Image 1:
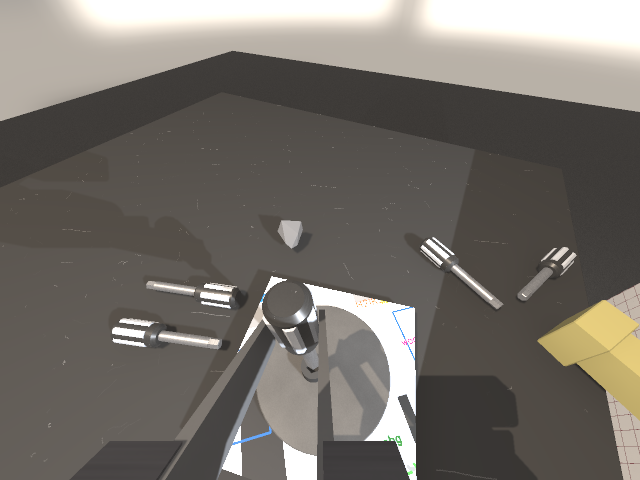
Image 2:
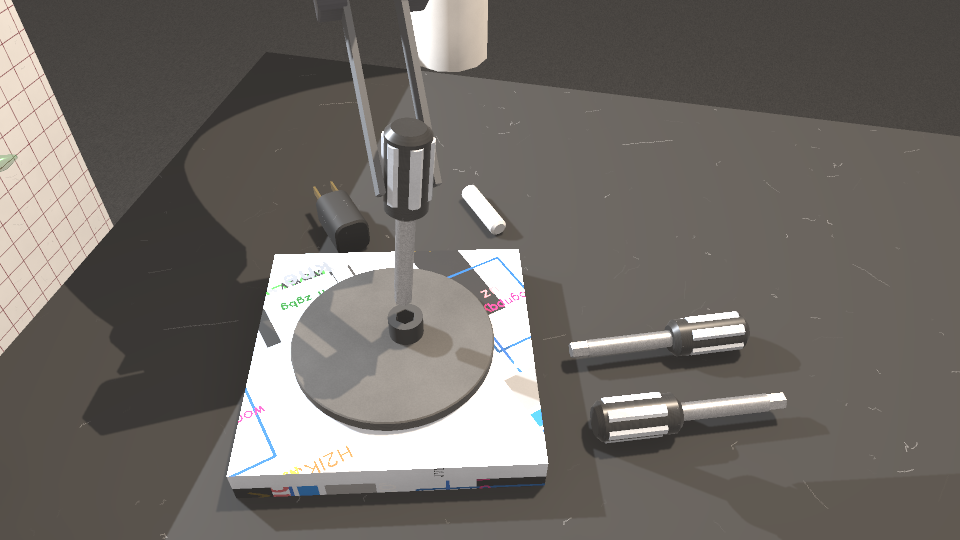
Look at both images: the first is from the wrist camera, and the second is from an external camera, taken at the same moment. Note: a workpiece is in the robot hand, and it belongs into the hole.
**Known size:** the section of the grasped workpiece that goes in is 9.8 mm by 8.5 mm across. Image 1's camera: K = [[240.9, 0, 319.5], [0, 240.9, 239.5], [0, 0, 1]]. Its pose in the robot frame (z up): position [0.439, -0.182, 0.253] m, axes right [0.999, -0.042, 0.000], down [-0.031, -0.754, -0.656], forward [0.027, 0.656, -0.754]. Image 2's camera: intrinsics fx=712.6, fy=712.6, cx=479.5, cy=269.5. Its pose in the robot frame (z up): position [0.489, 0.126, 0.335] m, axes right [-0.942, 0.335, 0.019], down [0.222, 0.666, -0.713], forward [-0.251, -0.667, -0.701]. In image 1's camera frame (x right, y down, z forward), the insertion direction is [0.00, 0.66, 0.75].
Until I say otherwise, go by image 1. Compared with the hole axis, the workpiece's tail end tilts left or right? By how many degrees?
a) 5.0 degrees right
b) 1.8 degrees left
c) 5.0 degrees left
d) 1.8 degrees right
c
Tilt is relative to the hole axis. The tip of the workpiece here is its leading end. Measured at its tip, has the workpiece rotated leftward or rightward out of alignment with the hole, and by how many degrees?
Rightward, 5.0°
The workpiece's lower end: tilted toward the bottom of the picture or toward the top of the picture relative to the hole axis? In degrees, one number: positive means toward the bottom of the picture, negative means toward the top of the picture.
-1.0
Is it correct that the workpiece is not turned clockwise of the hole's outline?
Yes
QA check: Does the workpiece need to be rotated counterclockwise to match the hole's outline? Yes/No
No
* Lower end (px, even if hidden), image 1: [313, 362]
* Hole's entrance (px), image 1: [313, 365]
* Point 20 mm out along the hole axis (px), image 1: [312, 358]
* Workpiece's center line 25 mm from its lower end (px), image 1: [309, 353]
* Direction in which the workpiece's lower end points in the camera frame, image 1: [0.09, 0.64, 0.76]
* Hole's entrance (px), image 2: [405, 316]
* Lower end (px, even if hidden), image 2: [402, 300]
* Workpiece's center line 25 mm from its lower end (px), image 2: [404, 266]
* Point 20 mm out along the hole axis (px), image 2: [403, 291]
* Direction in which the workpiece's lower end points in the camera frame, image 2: [-0.10, 0.74, 0.67]
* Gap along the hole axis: 12 mm
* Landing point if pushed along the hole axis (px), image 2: [404, 315]
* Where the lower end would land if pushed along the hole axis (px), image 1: [313, 366]
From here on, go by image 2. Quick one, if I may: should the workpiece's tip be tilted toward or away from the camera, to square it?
Away
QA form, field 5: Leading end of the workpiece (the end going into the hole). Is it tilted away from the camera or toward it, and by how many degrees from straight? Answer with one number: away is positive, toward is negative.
-1.8°
